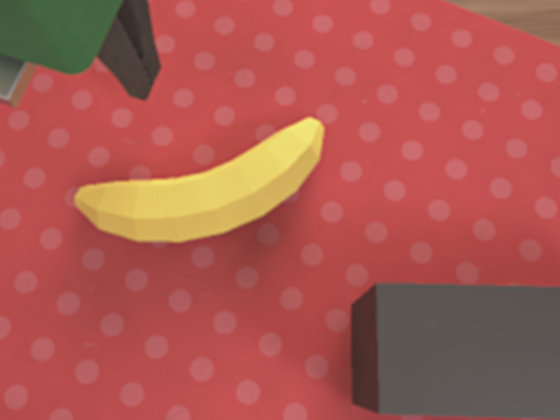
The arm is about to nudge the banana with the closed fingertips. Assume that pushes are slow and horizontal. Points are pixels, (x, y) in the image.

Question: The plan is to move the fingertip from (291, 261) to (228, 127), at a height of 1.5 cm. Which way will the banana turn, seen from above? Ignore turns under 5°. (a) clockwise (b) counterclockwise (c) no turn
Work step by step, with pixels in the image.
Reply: In the image, it goes mostly up.
The center of mass is at (209, 191).
The push's line passes right of the center of mass.
Pushing up, right of the center of mass, turns it counterclockwise.
Answer: b
